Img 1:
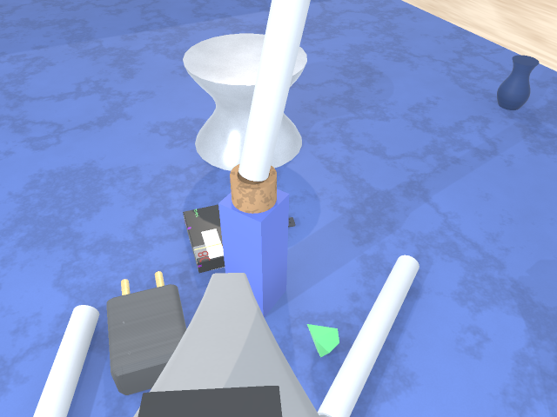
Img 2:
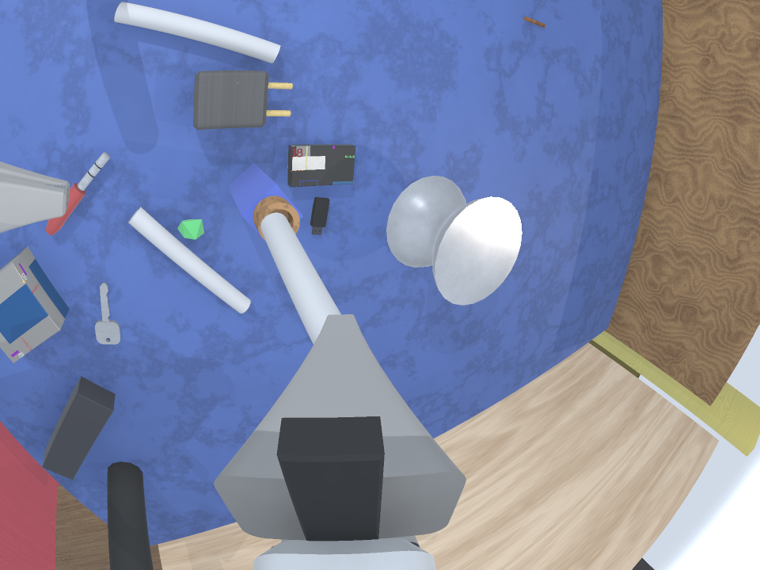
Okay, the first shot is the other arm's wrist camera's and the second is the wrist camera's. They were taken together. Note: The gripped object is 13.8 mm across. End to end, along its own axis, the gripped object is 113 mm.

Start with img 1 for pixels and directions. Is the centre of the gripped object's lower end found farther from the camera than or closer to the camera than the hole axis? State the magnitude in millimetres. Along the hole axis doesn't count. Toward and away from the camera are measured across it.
closer, 3.4 mm
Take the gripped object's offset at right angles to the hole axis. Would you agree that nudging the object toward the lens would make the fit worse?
Yes
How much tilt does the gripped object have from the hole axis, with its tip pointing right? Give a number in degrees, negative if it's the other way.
-12
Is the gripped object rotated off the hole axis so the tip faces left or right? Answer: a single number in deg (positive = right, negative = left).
-12
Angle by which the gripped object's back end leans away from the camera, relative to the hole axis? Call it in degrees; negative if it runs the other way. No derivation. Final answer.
6
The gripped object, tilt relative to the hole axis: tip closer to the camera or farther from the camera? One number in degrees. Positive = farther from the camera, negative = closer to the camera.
-6
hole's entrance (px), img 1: (253, 174)
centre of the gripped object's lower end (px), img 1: (253, 172)
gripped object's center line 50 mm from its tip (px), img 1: (276, 66)
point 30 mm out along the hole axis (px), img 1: (251, 117)
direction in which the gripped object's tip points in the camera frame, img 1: [-0.22, 0.80, 0.56]
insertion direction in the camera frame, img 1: [-0.02, 0.75, 0.66]
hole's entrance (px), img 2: (279, 223)
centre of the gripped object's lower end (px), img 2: (274, 225)
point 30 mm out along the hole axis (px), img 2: (295, 244)
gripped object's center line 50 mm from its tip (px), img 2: (307, 290)
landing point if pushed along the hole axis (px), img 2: (272, 222)
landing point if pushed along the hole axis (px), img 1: (253, 178)
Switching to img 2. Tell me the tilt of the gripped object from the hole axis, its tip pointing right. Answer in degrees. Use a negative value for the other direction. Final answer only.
-1
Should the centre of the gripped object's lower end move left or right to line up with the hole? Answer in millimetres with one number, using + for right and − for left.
3.2
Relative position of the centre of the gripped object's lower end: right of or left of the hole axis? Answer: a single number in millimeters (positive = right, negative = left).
-3.2
